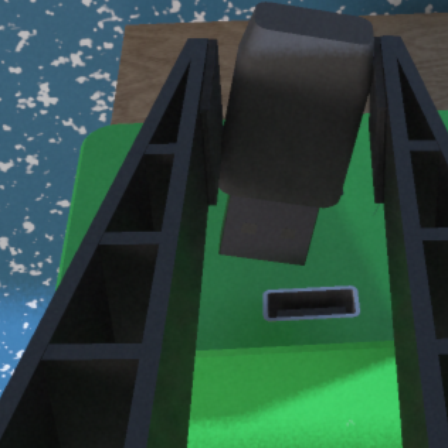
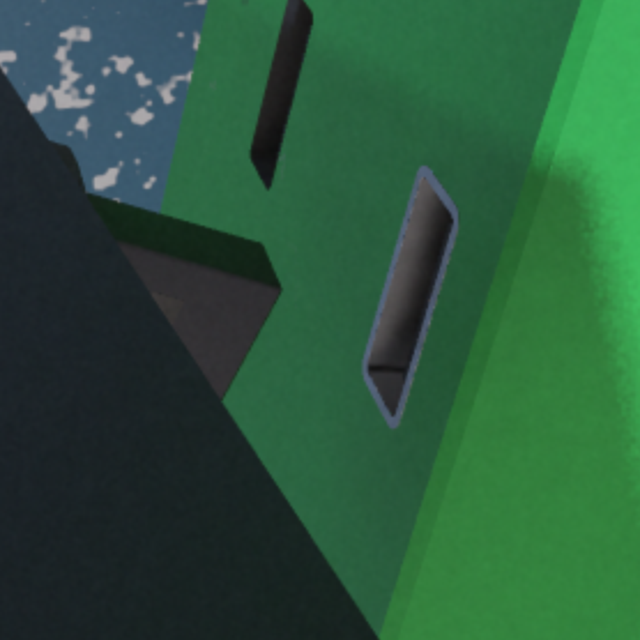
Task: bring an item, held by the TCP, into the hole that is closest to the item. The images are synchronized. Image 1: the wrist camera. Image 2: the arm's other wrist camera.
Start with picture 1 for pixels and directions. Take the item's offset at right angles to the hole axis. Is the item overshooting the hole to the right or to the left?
left
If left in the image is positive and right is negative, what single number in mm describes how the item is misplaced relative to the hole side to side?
+6.6 mm
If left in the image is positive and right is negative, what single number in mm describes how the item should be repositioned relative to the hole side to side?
-6.6 mm
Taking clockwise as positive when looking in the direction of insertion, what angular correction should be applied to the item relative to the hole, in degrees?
-3°
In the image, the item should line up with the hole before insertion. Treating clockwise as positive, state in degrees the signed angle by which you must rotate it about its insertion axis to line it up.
-3°
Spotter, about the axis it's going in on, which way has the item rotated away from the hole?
Clockwise
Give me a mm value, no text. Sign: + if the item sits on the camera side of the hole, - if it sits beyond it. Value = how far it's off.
-3.4
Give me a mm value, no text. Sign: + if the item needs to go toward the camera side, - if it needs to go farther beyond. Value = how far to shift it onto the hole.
3.4
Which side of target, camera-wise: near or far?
Far.
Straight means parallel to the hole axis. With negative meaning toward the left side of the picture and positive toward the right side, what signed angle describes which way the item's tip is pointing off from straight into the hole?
-12°
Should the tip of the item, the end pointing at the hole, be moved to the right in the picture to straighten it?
Yes
